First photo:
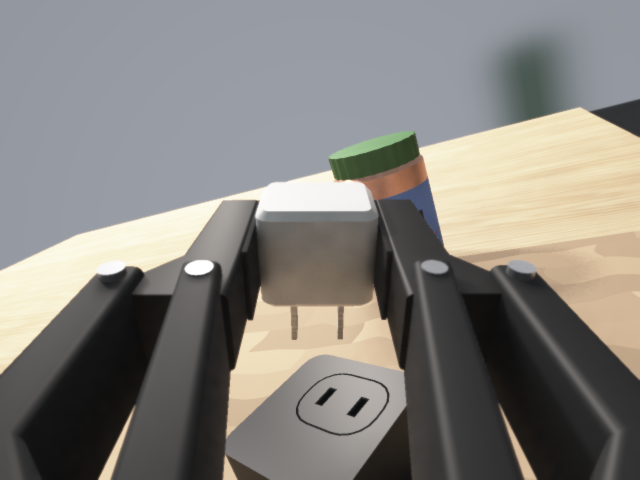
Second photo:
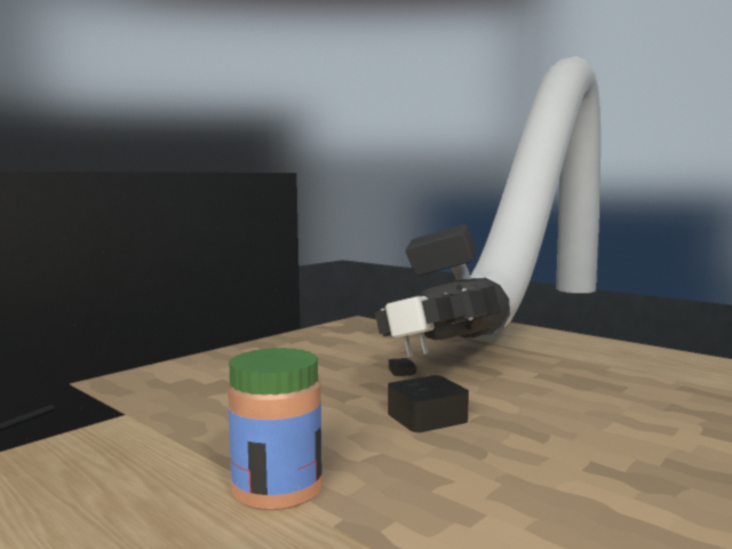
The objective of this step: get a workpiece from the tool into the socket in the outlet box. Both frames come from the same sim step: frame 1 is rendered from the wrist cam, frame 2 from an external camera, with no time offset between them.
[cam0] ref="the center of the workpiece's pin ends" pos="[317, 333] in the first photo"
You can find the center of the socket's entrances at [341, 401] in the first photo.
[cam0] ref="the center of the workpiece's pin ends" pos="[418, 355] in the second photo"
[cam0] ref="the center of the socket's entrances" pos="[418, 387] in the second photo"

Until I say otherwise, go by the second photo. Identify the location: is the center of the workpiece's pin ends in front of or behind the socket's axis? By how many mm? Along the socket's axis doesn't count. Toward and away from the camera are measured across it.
behind, 0.1 mm
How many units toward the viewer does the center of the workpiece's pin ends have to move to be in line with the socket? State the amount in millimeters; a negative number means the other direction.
+0.1
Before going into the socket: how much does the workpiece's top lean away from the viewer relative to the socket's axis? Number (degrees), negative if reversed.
+14.5
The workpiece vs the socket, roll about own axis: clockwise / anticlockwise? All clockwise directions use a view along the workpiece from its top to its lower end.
anticlockwise
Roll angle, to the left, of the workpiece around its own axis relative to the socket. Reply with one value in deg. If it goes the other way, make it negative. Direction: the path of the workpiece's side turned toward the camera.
-39.6
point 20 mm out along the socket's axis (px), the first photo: [321, 345]
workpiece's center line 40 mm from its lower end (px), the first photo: [317, 202]
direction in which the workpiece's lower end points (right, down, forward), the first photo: [0.00, 0.89, 0.45]
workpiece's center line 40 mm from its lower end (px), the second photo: [406, 302]
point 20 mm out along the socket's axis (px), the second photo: [418, 361]
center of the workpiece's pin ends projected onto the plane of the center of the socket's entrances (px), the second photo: [418, 387]
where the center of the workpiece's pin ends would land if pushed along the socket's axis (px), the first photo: [341, 401]
